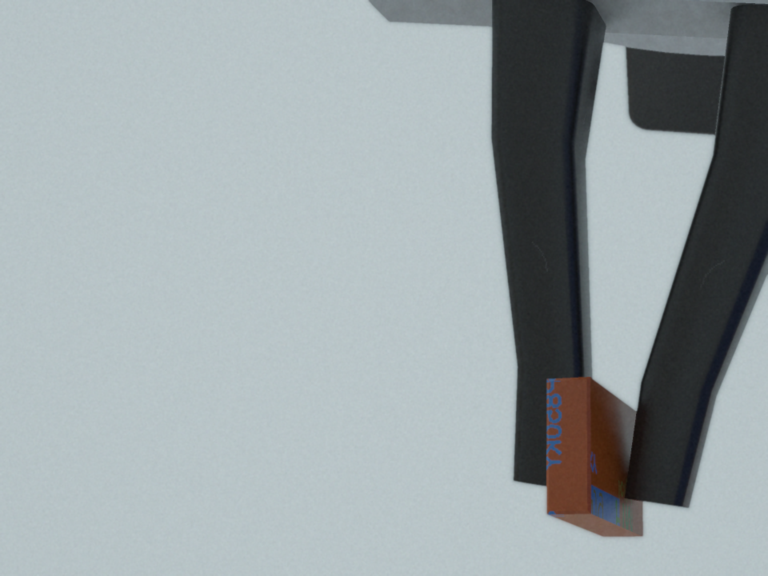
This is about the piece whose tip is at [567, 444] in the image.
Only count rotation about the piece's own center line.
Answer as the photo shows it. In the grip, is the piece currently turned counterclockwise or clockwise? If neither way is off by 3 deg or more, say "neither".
counterclockwise
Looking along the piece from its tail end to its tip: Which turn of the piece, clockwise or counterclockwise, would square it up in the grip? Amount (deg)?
9 deg counterclockwise
